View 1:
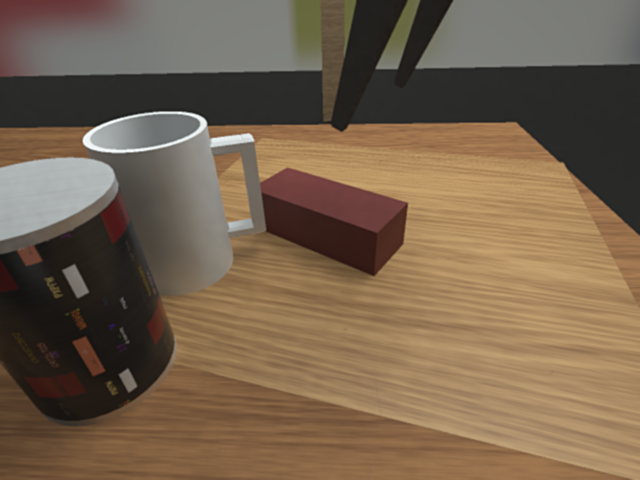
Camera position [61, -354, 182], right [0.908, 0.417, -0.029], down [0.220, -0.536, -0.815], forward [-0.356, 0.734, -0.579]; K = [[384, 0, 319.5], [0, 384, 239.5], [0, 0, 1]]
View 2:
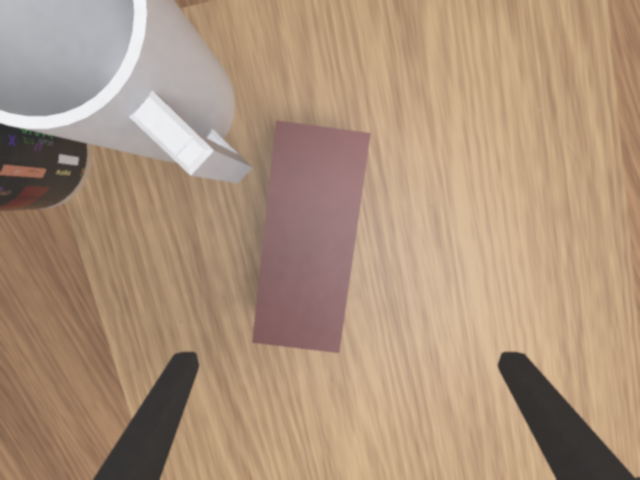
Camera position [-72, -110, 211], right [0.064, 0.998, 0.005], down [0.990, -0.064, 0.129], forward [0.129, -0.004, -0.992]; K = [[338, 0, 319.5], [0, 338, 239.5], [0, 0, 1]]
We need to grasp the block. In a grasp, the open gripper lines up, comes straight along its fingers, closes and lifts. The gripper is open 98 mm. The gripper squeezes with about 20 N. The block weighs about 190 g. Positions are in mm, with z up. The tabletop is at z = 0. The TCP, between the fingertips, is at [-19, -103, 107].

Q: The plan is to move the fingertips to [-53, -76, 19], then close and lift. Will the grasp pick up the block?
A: No.

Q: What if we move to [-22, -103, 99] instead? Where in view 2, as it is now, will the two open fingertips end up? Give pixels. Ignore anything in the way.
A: [204, 338] and [487, 338]

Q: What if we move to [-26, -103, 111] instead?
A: [190, 345] and [506, 345]
